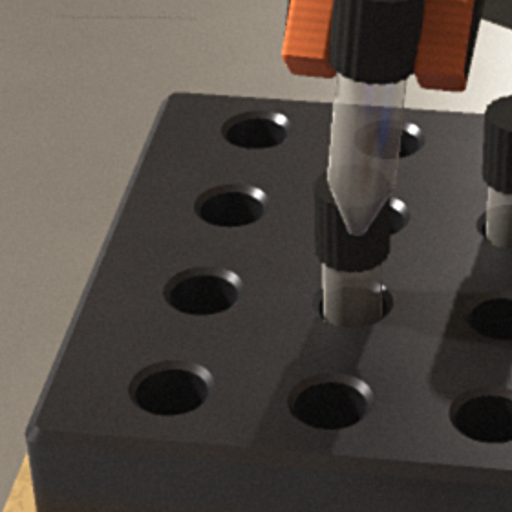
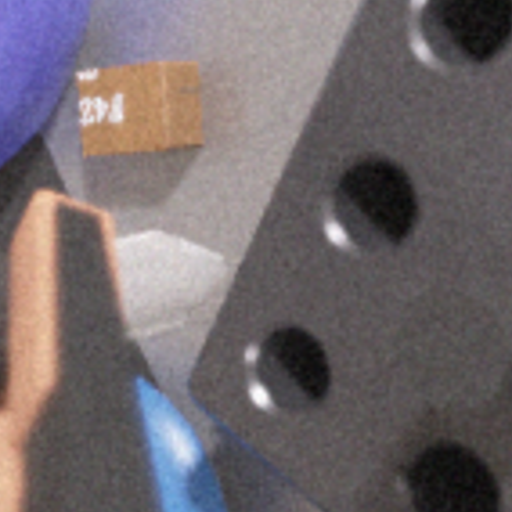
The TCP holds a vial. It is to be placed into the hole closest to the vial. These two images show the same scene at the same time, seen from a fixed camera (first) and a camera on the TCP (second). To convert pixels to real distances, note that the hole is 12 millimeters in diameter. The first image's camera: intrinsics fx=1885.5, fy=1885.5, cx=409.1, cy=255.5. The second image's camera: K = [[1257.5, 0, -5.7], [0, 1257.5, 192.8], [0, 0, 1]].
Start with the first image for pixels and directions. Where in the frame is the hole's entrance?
(330, 400)
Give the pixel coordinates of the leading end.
(356, 230)
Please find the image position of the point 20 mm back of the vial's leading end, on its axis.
(367, 122)
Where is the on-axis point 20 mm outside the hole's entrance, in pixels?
(329, 303)
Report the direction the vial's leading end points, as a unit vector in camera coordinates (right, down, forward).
[-0.09, 0.79, 0.60]
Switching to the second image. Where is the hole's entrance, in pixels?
(368, 206)
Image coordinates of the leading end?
(216, 265)
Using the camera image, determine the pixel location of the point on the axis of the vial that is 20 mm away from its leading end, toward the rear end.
(90, 296)
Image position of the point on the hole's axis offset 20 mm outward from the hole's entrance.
(281, 216)
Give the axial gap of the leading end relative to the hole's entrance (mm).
32.9
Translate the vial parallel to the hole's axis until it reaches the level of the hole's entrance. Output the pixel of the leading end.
(369, 242)
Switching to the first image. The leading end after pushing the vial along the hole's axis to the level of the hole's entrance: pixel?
(357, 393)
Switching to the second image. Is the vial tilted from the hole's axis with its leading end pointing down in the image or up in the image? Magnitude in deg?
3.5° up
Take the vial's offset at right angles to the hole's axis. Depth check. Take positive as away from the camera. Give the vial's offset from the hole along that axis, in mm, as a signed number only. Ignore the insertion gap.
+0.7
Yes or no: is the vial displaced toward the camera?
No
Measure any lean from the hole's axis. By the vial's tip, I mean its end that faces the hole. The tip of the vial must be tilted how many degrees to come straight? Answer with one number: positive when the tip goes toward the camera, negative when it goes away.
-3.3°
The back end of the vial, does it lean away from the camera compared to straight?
Yes
